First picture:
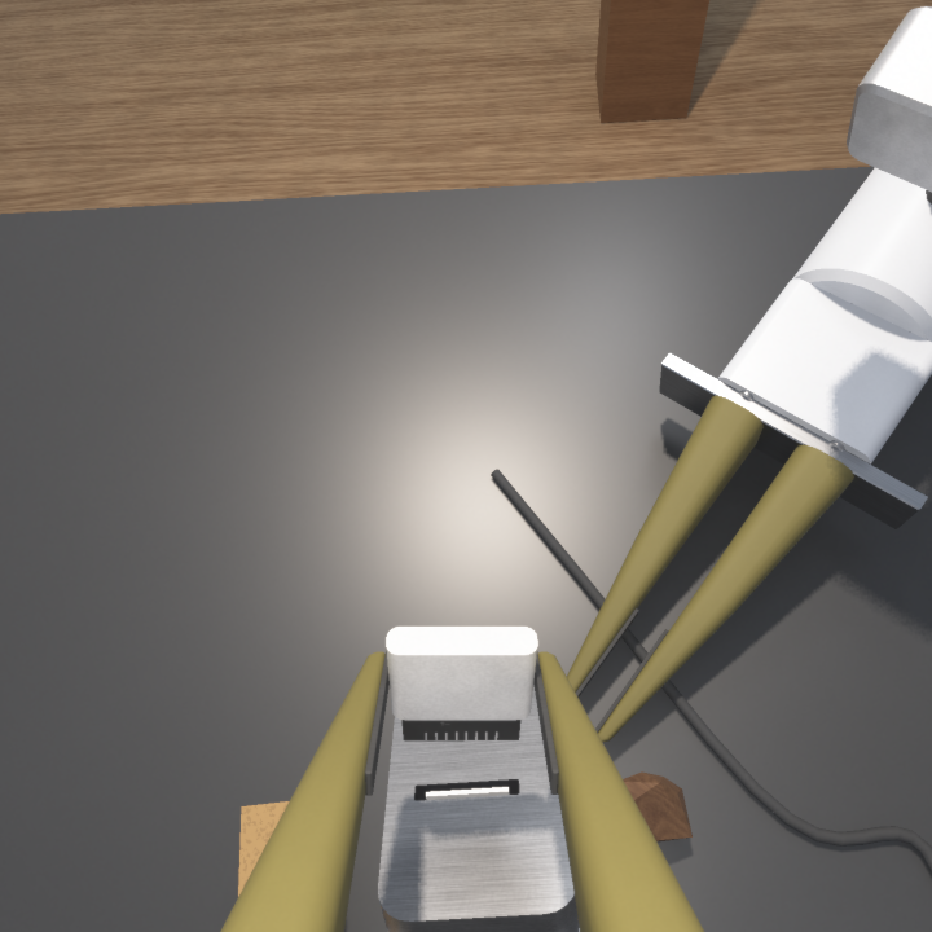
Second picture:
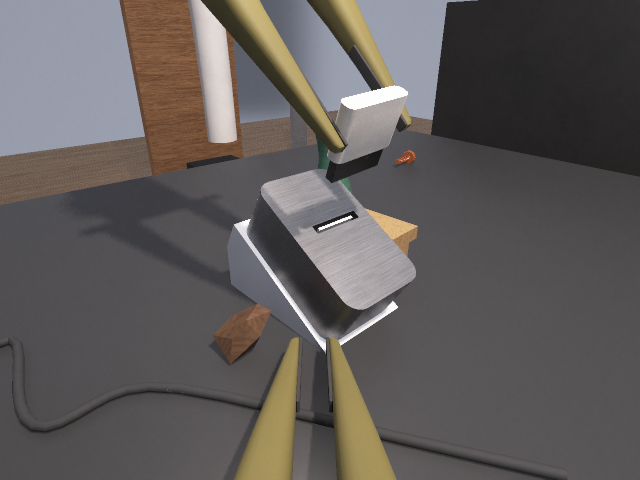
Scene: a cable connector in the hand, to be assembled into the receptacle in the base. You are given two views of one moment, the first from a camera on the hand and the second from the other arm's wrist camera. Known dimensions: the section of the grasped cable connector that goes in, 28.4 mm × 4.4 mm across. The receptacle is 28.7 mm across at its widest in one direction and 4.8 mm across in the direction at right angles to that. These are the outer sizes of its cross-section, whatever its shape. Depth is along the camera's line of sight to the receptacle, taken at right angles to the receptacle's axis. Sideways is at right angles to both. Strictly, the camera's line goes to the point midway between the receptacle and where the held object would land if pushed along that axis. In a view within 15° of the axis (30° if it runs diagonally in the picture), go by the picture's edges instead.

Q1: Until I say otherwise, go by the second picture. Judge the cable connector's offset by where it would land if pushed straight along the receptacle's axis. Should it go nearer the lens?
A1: Yes
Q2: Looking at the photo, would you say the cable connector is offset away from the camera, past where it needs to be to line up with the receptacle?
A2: Yes
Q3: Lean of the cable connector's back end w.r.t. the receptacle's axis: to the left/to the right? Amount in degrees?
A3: left, 9°
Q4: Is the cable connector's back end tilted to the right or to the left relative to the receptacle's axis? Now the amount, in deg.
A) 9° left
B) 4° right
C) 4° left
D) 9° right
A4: A
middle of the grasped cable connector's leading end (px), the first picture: [461, 733]
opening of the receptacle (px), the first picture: [466, 789]
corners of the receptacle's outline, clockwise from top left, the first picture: [415, 785], [519, 778], [520, 794], [414, 800]
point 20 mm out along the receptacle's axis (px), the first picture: [459, 741]
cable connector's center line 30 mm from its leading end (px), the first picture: [461, 657]
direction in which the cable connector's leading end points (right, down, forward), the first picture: [-0.01, 0.78, 0.63]
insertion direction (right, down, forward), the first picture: [0.09, 0.85, 0.53]
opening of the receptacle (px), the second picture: [336, 221]
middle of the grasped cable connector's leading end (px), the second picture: [352, 171]
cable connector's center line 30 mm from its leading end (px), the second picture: [371, 110]
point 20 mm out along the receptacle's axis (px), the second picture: [352, 193]
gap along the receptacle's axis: 30 mm
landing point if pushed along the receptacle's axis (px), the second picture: [328, 214]
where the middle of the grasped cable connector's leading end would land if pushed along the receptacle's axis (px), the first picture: [472, 806]
